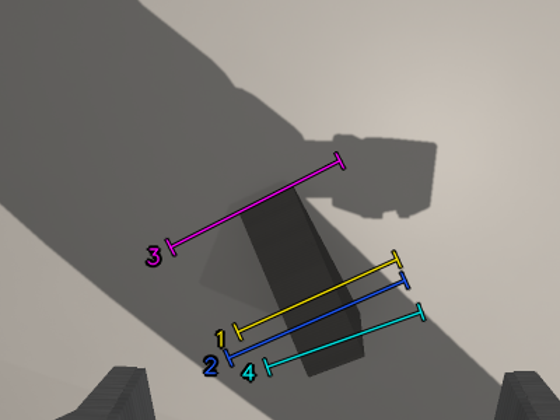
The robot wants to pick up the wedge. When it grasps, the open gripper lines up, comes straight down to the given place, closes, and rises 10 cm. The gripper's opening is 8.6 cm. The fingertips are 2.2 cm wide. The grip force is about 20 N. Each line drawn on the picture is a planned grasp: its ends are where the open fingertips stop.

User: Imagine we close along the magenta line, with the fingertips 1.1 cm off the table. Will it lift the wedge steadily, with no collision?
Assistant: No.
